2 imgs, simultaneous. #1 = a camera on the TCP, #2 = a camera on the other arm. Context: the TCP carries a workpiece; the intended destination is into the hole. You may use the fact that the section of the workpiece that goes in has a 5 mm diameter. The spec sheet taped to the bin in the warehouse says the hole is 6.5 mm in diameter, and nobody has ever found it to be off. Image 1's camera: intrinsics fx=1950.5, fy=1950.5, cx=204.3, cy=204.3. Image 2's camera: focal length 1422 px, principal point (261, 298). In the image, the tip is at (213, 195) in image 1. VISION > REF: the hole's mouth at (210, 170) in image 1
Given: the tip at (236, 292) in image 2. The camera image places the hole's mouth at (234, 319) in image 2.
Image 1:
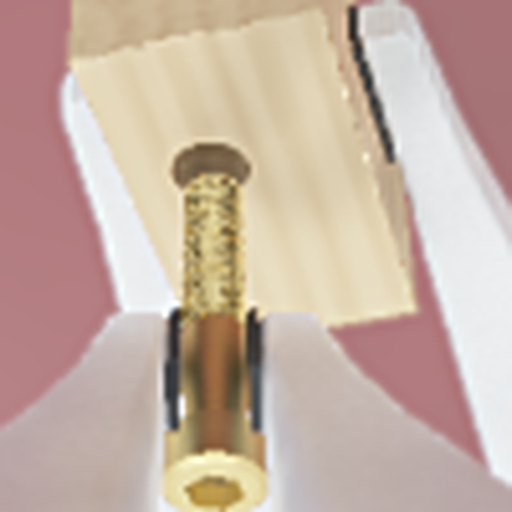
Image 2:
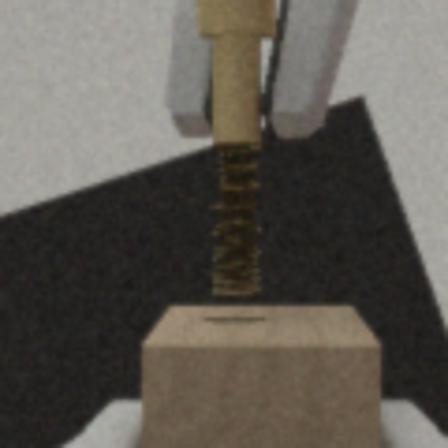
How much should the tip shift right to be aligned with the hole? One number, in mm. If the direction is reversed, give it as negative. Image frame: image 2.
-0.2

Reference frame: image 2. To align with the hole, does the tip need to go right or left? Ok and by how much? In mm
Left, 0.2 mm

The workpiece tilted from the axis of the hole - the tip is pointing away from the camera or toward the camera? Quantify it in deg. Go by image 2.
0°
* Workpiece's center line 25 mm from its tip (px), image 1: (214, 445)
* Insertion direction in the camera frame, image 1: [0.00, -0.72, 0.70]
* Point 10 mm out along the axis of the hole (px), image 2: (234, 218)
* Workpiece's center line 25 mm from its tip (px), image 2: (236, 35)
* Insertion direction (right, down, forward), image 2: [0.00, 1.00, 0.08]
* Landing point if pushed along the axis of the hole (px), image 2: (236, 319)
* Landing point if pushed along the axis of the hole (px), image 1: (213, 171)
